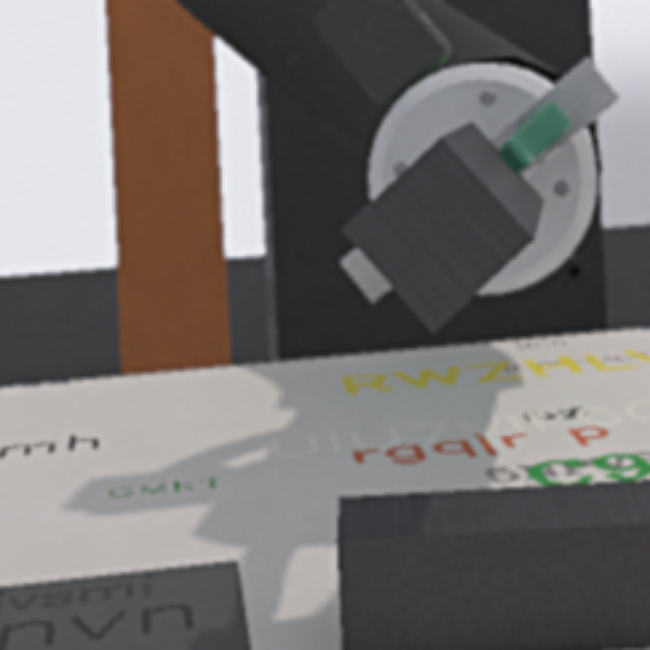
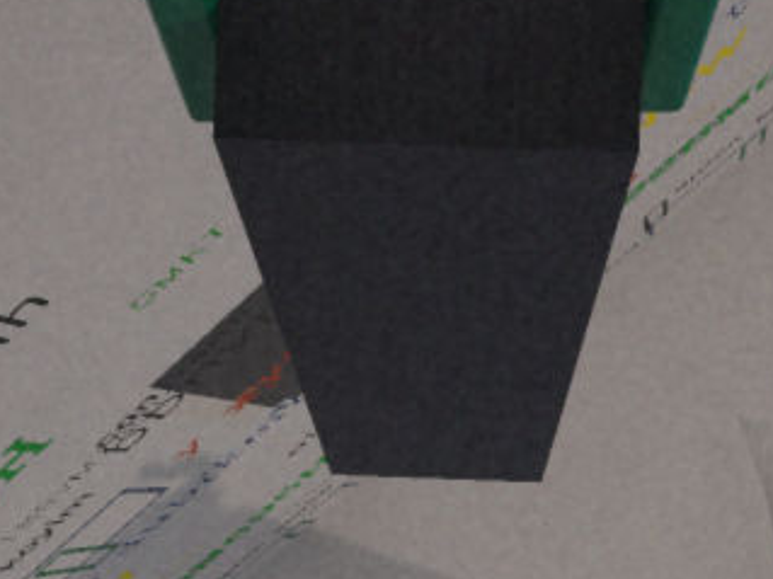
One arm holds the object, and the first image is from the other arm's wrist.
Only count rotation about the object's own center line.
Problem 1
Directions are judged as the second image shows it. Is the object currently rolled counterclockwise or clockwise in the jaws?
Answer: clockwise

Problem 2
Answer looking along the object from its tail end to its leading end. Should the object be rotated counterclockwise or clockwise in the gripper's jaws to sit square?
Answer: counterclockwise

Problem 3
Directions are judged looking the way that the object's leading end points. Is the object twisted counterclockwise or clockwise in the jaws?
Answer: clockwise

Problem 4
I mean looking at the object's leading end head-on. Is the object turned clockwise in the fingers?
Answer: no
